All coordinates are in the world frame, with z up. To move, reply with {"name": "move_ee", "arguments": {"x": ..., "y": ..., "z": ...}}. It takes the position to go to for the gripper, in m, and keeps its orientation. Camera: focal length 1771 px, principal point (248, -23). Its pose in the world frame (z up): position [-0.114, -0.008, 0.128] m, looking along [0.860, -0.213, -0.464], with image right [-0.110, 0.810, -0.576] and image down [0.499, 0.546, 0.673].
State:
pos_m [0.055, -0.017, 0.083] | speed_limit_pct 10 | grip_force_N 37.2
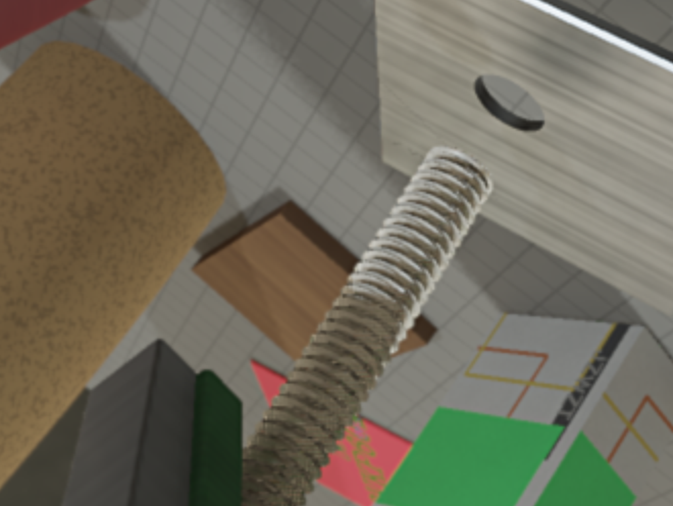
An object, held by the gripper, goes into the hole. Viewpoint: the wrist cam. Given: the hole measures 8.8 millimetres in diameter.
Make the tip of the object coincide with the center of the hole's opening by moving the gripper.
{"name": "move_ee", "arguments": {"x": 0.055, "y": -0.017, "z": 0.073}}
